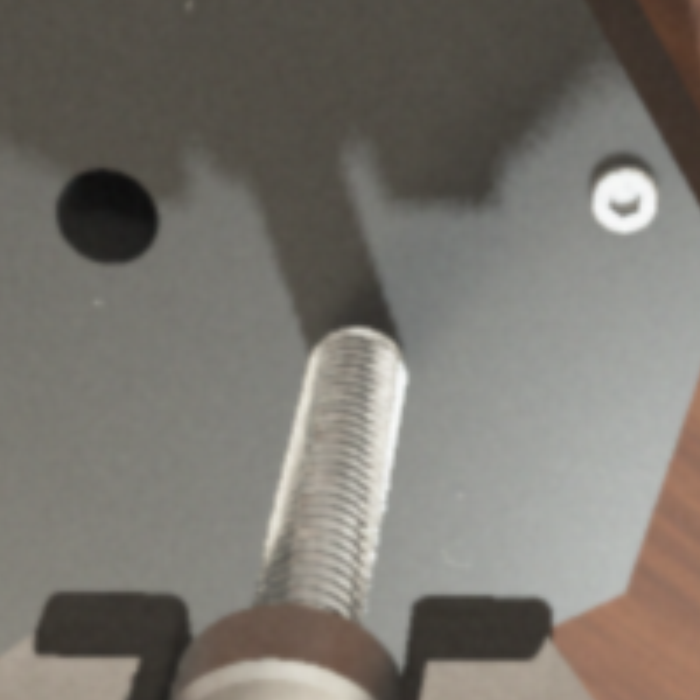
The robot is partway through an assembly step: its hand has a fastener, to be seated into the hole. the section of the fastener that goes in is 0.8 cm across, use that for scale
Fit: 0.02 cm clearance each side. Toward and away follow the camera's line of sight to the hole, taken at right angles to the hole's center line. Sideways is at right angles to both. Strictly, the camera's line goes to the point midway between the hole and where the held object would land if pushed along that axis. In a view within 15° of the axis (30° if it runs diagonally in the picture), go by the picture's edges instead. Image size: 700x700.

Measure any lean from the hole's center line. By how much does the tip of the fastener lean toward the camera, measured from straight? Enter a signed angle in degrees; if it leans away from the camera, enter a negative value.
6°
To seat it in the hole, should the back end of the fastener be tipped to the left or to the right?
left
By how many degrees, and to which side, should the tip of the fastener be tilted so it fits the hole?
4° to the right
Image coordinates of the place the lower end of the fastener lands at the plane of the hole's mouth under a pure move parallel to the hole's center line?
(359, 362)
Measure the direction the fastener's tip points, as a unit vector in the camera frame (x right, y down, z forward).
[-0.02, -0.50, 0.86]
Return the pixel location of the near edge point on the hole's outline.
(126, 174)
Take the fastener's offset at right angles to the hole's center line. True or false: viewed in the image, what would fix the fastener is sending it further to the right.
False
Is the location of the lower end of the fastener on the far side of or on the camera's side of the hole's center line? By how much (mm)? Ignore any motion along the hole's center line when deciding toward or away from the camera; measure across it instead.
far side, 2.2 mm
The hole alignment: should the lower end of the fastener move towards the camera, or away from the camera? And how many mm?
towards, 2.2 mm
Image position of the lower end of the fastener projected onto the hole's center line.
(105, 219)
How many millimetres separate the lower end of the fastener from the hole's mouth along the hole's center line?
0.6 mm
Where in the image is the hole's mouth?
(107, 217)
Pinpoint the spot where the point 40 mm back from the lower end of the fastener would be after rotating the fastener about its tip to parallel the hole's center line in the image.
(281, 616)
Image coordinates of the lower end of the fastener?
(358, 365)
